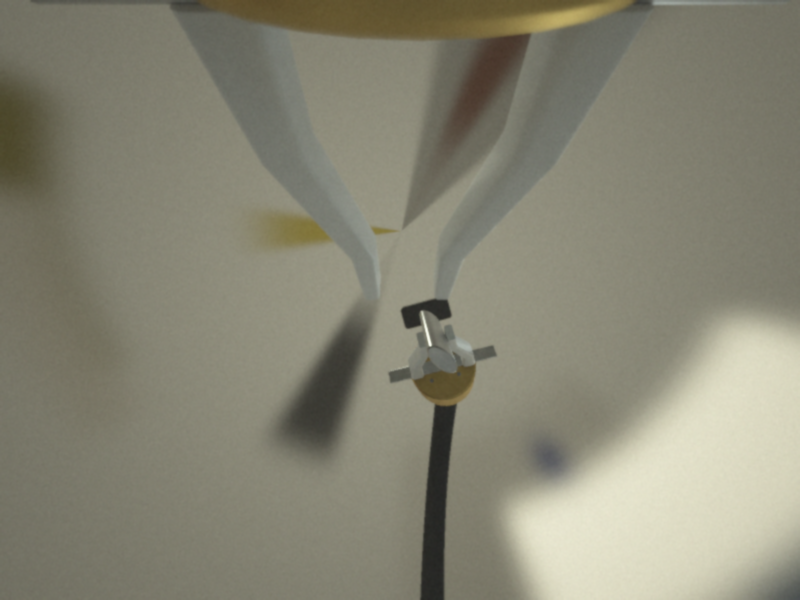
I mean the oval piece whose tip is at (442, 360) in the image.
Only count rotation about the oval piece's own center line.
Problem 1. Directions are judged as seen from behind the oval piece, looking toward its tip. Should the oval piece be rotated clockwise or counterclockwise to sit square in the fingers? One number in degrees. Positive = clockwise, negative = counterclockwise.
-31
